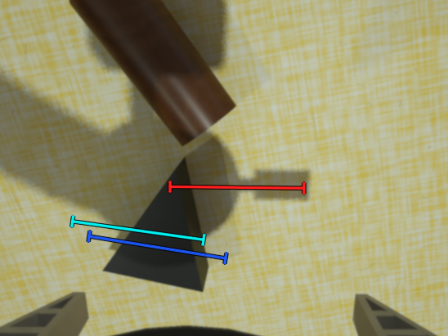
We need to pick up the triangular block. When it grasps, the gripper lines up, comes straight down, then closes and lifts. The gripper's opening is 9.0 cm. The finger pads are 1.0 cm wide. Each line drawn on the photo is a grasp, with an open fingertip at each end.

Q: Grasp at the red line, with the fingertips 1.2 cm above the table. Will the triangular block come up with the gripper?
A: No
